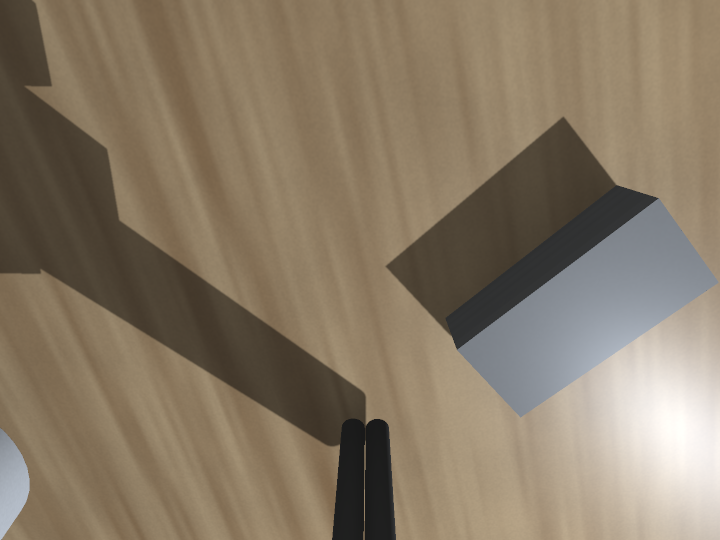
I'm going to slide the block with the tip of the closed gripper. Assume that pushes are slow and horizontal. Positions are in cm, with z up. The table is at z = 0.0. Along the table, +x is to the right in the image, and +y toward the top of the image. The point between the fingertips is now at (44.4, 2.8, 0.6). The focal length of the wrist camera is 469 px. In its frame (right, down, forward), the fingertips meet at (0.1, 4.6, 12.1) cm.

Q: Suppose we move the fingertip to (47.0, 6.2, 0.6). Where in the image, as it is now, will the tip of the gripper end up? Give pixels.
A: (474, 327)

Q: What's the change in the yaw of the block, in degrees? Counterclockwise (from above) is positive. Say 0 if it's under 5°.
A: -14
